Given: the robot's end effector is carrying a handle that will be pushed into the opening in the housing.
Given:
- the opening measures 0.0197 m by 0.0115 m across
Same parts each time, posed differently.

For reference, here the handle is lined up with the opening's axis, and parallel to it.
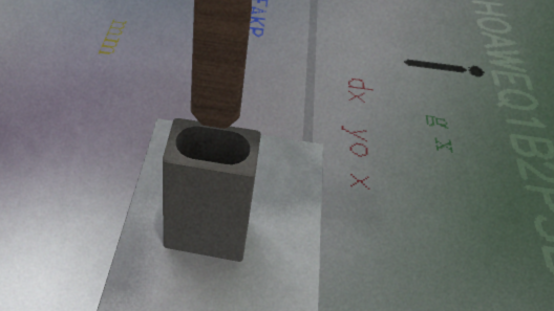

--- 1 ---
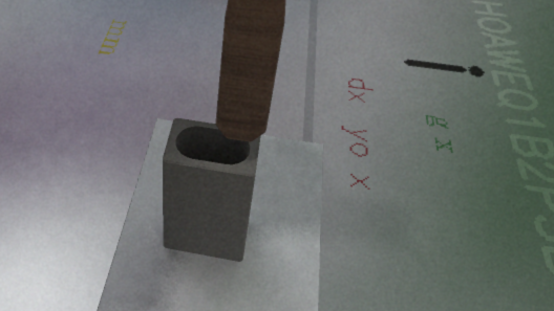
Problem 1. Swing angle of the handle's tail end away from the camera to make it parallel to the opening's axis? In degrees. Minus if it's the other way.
+1
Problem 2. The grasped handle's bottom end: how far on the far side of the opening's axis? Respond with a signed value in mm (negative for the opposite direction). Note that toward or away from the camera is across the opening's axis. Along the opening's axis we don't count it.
-3.3
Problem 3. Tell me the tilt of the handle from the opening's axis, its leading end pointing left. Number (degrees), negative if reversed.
+1
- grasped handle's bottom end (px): [239, 136]
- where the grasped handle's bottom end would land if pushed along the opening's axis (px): [237, 157]
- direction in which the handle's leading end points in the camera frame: [-0.02, 0.75, 0.66]

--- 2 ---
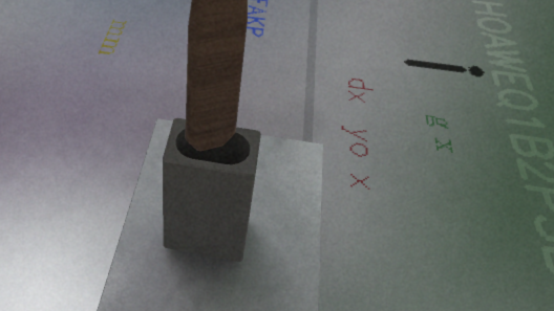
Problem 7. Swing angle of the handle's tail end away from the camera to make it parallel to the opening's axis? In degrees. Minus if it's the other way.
0
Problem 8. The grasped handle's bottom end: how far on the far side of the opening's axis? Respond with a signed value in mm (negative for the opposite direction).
-8.9
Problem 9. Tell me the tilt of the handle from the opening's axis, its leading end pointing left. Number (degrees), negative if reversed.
0
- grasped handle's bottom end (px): [209, 144]
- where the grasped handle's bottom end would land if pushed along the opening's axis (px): [208, 171]
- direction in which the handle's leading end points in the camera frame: [-0.01, 0.76, 0.65]

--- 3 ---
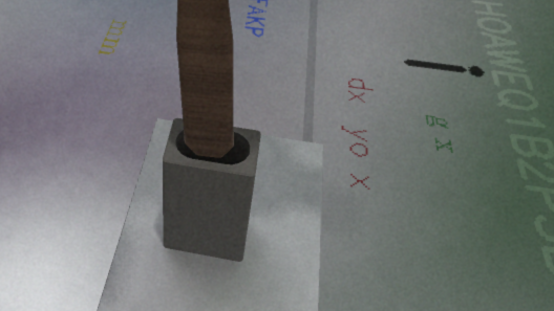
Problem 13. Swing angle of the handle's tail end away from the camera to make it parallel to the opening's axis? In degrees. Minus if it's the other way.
-1
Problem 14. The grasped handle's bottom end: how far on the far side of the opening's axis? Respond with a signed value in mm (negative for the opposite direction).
-4.2
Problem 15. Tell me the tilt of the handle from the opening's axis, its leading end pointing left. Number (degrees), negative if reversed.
-4
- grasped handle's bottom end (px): [209, 152]
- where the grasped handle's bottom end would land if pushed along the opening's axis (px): [209, 157]
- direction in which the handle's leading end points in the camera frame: [0.06, 0.78, 0.63]

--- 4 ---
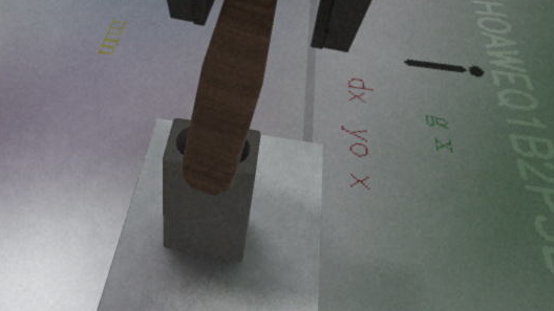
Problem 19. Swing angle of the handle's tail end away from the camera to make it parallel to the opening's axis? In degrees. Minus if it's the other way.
0
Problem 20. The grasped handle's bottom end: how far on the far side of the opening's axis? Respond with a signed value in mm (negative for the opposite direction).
-17.4
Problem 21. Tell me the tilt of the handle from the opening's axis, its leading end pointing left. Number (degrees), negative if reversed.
+7
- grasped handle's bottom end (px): [203, 187]
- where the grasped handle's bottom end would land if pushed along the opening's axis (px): [202, 199]
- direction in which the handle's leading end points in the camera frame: [-0.13, 0.74, 0.66]

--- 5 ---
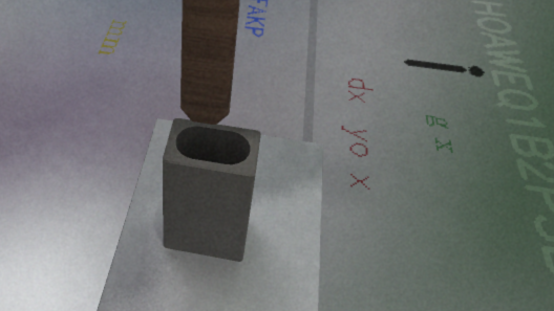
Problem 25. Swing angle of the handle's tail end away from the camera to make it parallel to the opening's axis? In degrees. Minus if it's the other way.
0
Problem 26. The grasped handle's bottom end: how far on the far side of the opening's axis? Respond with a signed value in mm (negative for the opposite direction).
+0.9
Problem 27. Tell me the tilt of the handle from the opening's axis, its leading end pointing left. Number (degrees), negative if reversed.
0
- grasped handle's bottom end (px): [204, 119]
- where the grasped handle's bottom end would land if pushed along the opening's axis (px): [203, 141]
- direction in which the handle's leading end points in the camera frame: [-0.01, 0.76, 0.65]

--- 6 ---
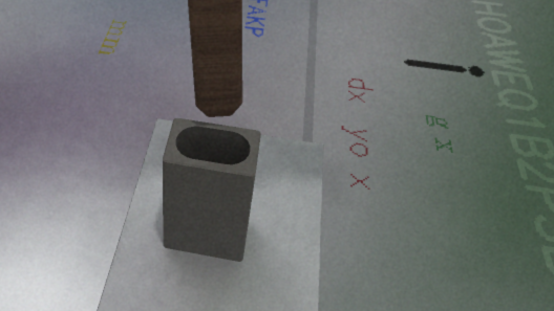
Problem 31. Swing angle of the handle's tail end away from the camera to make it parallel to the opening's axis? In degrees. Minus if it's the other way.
-1
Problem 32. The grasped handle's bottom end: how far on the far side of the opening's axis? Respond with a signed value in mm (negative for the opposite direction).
+7.9
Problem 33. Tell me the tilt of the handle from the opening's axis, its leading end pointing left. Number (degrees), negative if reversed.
-5
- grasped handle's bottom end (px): [219, 113]
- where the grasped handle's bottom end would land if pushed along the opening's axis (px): [218, 123]
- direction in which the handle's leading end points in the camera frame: [0.07, 0.77, 0.63]

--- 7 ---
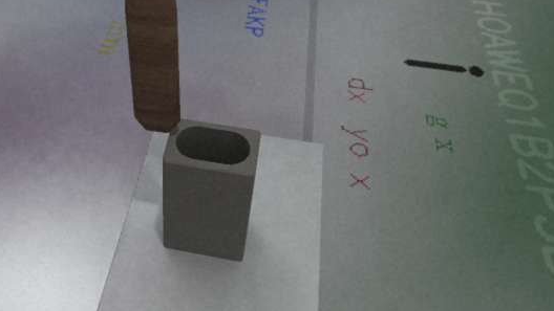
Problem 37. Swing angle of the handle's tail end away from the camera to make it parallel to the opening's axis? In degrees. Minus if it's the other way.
-5
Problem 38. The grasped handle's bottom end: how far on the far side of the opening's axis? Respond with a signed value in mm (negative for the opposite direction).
+4.5
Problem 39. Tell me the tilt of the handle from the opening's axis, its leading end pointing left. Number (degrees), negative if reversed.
-2
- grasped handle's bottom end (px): [157, 128]
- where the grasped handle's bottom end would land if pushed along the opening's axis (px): [157, 130]
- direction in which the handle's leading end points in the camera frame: [0.02, 0.81, 0.58]
